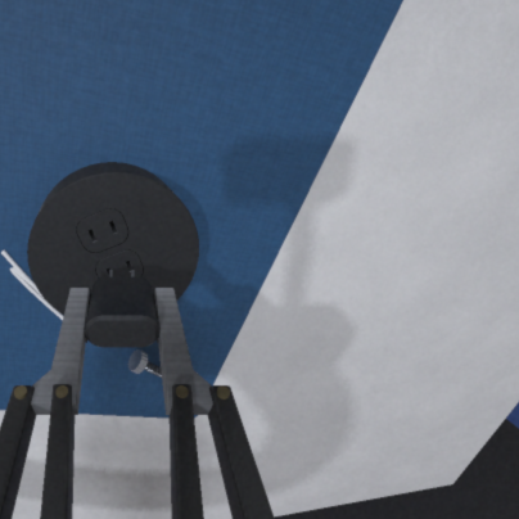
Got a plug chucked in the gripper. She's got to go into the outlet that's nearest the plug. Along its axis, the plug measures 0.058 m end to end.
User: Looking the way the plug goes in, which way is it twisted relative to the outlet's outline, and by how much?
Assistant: Clockwise, 21°
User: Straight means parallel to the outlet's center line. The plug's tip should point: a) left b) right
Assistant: a
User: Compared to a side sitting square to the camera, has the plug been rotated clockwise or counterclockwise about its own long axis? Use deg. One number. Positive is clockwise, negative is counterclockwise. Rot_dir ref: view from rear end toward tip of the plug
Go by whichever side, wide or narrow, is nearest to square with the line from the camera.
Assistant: 0
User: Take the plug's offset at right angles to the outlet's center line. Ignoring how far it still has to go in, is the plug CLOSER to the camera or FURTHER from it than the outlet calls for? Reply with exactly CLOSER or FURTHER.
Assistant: FURTHER
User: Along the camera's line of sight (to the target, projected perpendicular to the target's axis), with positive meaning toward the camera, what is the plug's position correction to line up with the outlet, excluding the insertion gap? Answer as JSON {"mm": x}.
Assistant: {"mm": 1.4}
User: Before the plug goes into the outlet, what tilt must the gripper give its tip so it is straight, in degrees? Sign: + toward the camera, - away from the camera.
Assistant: +3°
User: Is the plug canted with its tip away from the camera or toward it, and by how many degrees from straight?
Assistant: Tip away from the camera, 3°
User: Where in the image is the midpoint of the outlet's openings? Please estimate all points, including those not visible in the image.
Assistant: (119, 270)
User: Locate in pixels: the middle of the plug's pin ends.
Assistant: (122, 273)
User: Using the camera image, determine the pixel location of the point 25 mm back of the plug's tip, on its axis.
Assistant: (122, 295)
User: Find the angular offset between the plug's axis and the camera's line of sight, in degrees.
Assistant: 27
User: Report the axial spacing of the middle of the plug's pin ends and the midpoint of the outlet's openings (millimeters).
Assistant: 2.6
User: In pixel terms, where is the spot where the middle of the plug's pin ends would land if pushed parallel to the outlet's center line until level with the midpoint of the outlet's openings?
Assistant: (121, 271)
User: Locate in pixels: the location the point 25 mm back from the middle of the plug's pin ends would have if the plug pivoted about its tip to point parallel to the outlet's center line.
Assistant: (126, 296)
